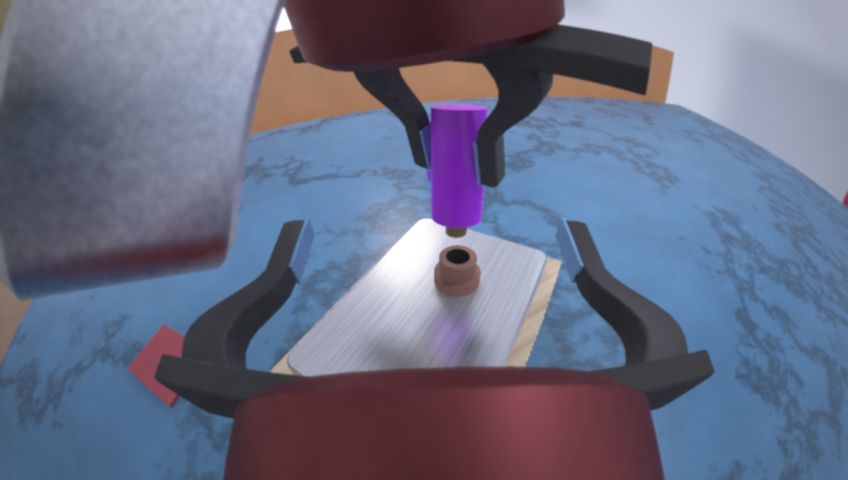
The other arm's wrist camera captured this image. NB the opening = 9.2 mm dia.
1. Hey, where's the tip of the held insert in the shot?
(455, 233)
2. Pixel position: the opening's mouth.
(458, 256)
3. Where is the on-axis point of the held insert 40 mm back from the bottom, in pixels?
(458, 126)
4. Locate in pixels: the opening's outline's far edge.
(458, 248)
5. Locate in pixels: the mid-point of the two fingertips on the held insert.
(458, 172)
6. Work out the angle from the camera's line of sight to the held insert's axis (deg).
62.4°
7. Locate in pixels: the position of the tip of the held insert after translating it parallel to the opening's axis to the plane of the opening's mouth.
(455, 246)
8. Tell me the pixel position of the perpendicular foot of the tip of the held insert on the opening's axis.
(458, 242)
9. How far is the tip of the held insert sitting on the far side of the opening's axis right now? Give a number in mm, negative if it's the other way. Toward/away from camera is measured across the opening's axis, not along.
+6
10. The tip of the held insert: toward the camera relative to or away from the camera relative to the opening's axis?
away
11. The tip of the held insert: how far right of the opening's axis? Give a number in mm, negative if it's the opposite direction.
-1
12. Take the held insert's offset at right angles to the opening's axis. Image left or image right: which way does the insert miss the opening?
Image left
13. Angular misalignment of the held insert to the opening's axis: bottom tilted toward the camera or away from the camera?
toward
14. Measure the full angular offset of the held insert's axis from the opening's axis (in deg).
8.1°
